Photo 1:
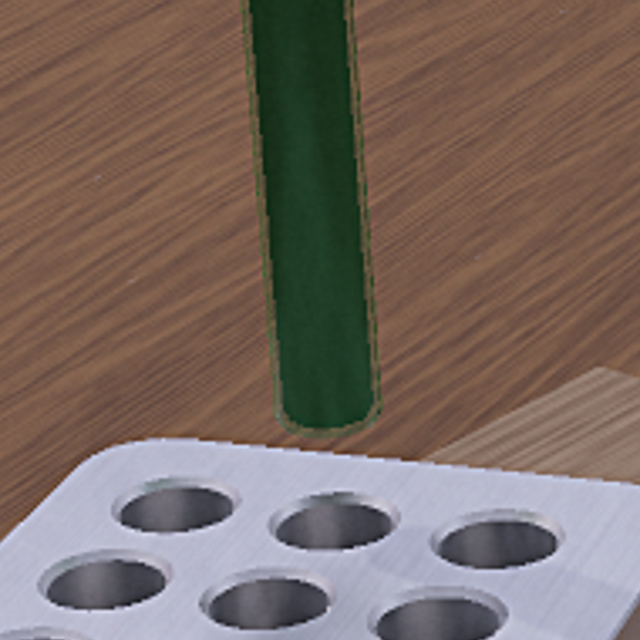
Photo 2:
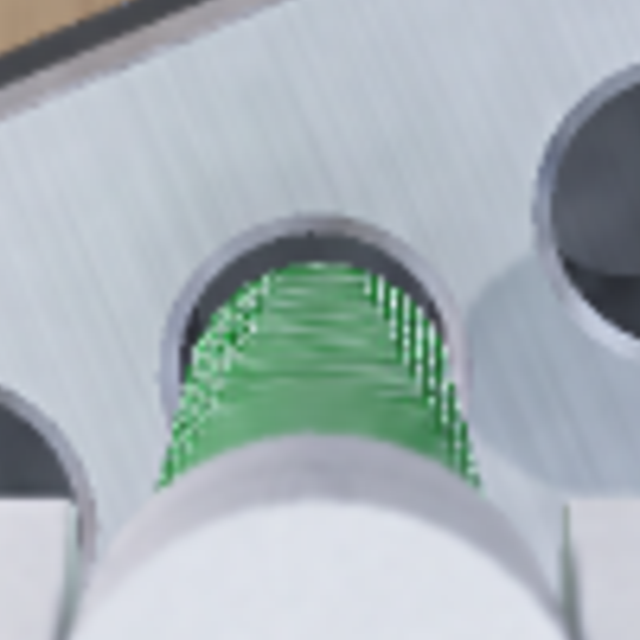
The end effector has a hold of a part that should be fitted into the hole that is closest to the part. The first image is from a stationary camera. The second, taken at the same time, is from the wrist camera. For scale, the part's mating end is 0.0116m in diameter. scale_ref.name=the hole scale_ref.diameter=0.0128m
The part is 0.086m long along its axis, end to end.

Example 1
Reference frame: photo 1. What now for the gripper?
It's lined up and straight, so guide it straight in.
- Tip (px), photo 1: [329, 418]
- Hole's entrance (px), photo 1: [334, 521]
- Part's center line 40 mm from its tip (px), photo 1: [302, 68]
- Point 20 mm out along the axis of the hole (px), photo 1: [320, 353]
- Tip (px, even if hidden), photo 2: [320, 395]
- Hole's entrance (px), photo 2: [315, 372]
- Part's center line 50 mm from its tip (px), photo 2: [320, 567]
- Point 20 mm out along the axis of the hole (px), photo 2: [316, 425]
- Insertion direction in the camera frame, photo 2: [0.00, 0.06, 1.00]
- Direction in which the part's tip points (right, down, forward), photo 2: [0.00, 0.06, 1.00]
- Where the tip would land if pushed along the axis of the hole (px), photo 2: [319, 364]
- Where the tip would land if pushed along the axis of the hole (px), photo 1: [337, 520]
